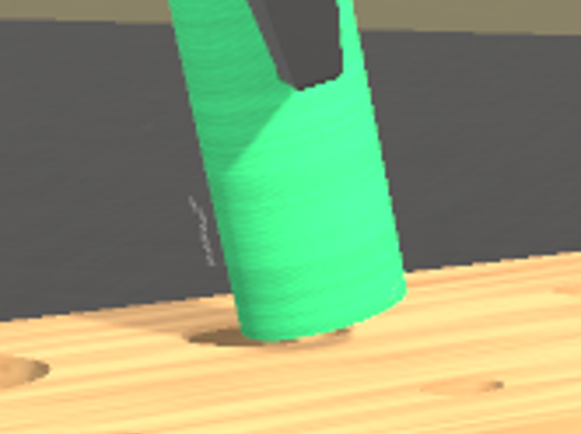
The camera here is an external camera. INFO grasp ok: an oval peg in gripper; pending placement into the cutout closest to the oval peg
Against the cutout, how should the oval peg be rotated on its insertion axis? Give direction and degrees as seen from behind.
Anticlockwise 26.1°
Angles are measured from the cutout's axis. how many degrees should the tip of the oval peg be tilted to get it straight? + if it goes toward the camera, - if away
+17.0°
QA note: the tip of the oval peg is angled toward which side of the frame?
Right
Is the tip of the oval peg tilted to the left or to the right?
The tip is tilted to the right.
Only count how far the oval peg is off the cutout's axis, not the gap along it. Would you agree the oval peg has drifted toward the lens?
Yes
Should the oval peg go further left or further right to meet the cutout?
left
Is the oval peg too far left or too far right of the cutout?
right
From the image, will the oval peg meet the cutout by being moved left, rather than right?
Yes
